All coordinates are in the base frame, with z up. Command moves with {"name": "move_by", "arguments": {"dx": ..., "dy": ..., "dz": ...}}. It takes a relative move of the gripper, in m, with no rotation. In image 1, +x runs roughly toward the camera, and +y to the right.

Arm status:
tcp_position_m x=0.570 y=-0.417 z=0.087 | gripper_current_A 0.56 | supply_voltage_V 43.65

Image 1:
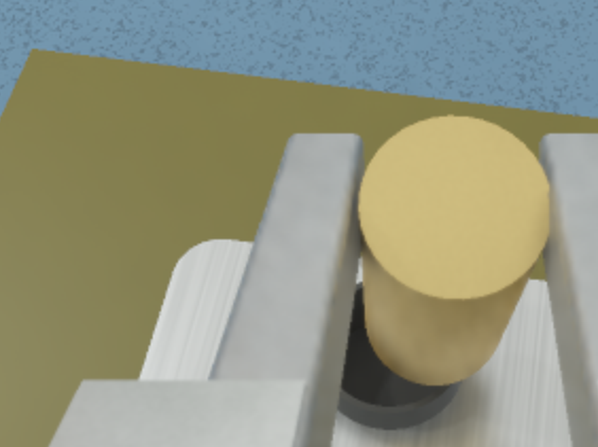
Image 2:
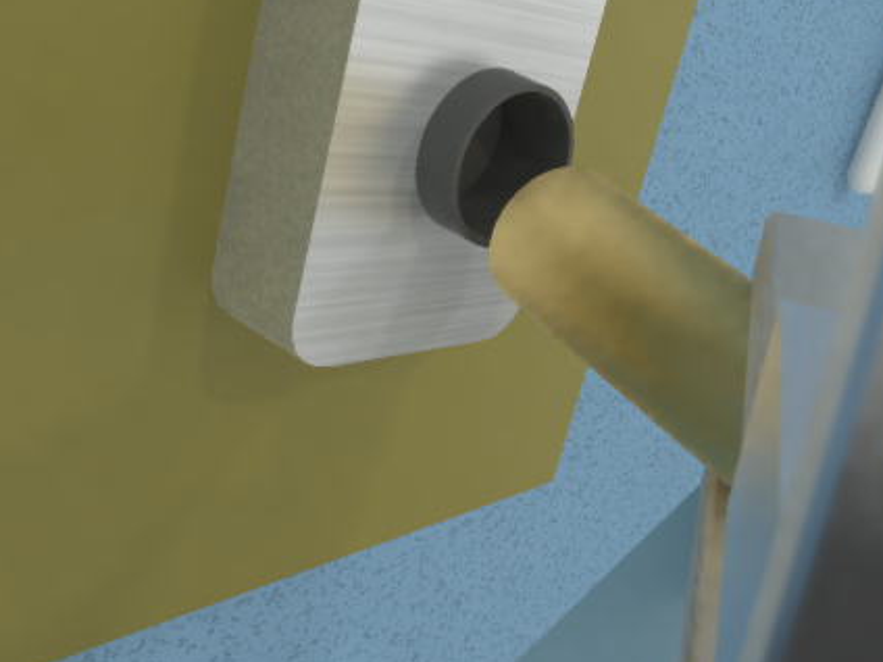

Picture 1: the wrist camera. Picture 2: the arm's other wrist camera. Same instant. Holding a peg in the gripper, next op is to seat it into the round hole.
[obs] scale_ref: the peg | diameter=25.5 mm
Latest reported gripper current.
0.56 A
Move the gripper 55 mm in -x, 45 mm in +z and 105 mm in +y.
{"name": "move_by", "arguments": {"dx": -0.055, "dy": 0.105, "dz": 0.045}}
